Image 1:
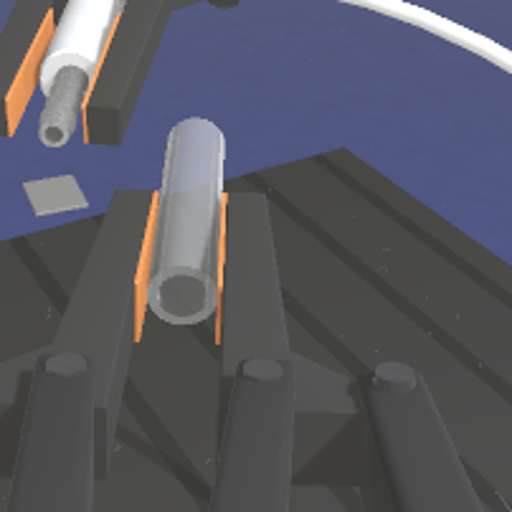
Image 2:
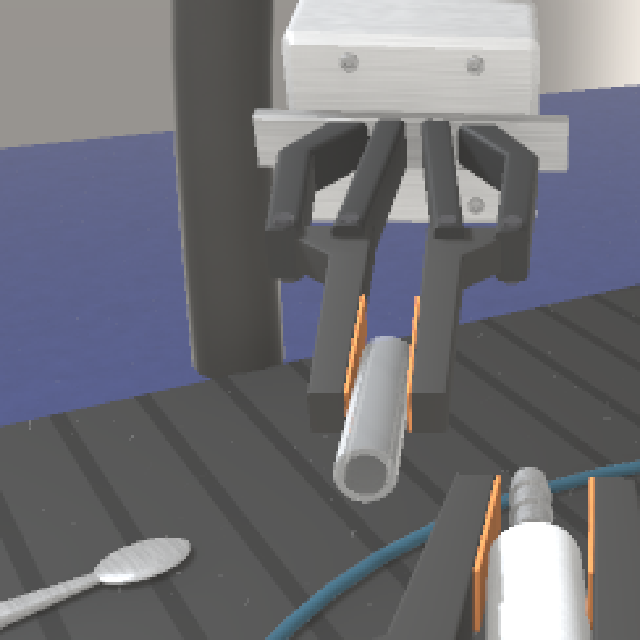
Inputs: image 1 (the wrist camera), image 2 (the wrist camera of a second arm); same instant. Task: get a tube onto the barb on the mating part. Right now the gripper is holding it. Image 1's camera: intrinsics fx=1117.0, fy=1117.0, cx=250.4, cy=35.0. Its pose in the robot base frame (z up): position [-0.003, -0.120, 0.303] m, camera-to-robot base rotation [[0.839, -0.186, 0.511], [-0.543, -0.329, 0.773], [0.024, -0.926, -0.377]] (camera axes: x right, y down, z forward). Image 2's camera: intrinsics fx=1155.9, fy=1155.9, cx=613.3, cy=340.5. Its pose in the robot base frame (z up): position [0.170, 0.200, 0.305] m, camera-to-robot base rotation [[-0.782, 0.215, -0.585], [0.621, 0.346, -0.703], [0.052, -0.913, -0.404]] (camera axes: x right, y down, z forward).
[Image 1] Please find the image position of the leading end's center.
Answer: [196, 142]
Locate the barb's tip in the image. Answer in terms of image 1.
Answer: [53, 134]
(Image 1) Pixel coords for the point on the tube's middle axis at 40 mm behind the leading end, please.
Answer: [185, 263]
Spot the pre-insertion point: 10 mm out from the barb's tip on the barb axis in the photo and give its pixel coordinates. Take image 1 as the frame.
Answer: [44, 160]
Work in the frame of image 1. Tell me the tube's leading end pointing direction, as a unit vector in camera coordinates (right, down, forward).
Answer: [0.00, -0.39, 0.92]
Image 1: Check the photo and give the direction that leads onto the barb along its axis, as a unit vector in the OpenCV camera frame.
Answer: [0.00, -0.40, 0.92]
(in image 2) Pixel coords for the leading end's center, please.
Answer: [365, 475]
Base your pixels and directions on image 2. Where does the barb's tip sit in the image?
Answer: [529, 481]
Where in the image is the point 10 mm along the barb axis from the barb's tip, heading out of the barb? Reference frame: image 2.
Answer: [527, 453]
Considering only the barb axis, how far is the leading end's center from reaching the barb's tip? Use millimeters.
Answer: 2 mm
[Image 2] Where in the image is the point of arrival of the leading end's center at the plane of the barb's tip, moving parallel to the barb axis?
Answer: [364, 481]
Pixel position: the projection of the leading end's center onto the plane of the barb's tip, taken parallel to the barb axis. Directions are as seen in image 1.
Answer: [196, 136]
